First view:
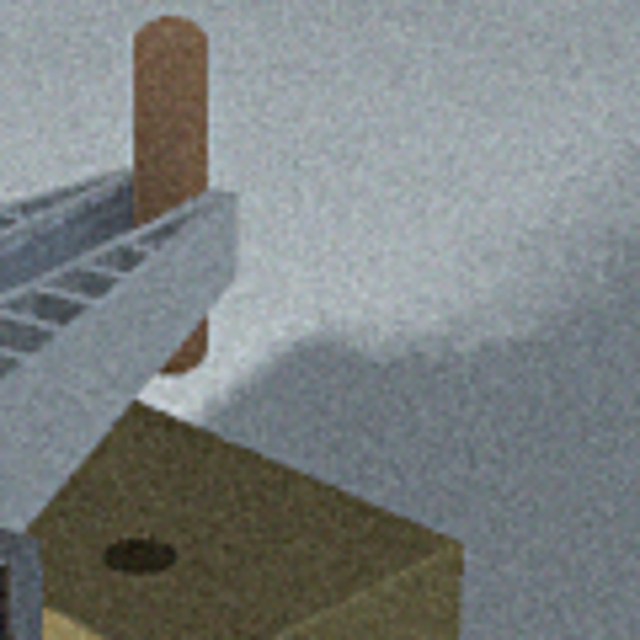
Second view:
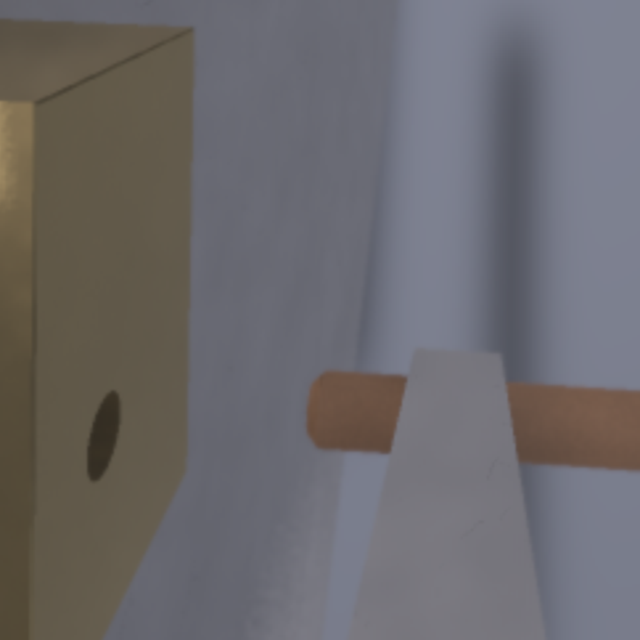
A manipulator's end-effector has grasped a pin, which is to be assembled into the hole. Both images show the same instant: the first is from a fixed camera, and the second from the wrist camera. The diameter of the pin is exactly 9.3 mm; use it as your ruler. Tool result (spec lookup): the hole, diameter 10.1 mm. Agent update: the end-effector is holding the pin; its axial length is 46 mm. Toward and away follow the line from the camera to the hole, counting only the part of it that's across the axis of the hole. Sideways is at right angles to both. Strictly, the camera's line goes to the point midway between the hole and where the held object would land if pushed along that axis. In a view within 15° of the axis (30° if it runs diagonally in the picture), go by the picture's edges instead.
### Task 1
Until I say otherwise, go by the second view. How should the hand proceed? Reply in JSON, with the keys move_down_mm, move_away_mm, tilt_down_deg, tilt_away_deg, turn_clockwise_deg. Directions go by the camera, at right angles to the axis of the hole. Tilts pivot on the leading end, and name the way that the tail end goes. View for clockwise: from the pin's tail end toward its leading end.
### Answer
{"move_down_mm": 4.7, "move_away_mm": -5.5, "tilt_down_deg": 0, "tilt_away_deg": 0, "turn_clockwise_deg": 0}
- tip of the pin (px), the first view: (171, 366)
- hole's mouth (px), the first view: (139, 556)
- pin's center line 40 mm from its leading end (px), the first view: (170, 74)
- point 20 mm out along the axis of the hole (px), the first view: (137, 421)
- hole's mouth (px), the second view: (104, 435)
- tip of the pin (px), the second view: (310, 408)
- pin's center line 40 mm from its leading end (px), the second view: (611, 428)
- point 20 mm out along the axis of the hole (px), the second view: (258, 446)
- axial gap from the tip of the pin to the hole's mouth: 25 mm
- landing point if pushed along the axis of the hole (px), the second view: (127, 395)
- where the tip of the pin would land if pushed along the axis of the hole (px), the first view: (172, 535)
